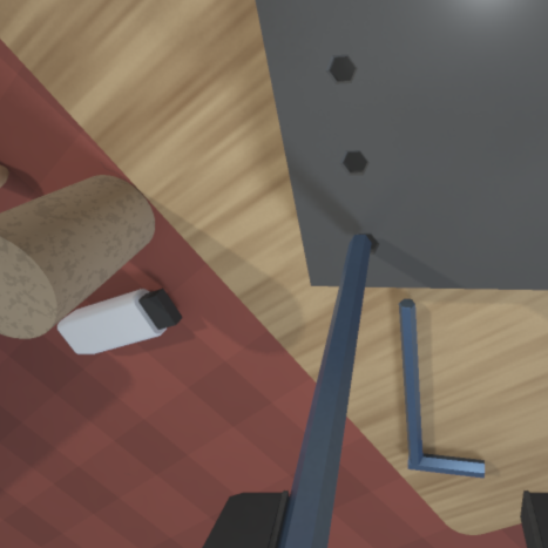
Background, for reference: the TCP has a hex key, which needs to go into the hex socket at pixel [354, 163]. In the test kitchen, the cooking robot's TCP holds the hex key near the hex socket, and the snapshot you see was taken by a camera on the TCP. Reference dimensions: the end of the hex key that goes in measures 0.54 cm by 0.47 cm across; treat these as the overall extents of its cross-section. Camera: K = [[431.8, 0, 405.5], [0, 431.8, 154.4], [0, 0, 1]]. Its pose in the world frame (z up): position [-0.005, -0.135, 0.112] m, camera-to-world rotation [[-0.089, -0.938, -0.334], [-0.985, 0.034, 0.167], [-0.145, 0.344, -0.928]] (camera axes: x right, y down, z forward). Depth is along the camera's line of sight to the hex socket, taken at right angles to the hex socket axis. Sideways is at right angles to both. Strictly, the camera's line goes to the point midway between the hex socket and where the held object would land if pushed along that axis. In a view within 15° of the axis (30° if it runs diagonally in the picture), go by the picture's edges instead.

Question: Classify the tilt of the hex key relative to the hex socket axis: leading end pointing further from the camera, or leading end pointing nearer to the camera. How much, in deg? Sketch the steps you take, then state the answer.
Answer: If it were straight, the hex key would be seen about 35° from end-on
It's seen about 31° from end-on
Its tail end leans 35 - 31 = 4° nearer to the camera, so its leading end points further from the camera
Answer: 4 deg further
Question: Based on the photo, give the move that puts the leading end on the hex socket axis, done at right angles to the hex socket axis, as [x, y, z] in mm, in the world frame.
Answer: [19.8, -0.4, 0.0]
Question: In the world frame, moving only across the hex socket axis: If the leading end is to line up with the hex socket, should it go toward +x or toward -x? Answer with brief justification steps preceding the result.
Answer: Move to the right ≈ -10.5 mm, along [-0.55, -0.84, 0.00]
Move further from the camera ≈ -16.8 mm, along [-0.84, 0.55, 0.00]
x: -10.5 × -0.55 + -16.8 × -0.84 = 19.9 mm
Answer: +x
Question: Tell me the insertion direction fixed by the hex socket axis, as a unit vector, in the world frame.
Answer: [0.00, 0.00, -1.00]
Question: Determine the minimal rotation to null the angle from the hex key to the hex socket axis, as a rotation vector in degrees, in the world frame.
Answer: [-8, 0, 0]
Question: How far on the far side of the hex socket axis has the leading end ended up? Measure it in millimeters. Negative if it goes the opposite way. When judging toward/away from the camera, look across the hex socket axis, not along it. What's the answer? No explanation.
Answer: 16.8
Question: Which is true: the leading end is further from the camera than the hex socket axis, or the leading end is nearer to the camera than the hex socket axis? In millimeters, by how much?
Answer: 16.8 mm further
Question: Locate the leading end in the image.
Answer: (360, 242)
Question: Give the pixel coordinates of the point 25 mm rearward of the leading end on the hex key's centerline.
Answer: (347, 310)
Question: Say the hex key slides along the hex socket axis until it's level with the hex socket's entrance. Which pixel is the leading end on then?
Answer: (363, 236)
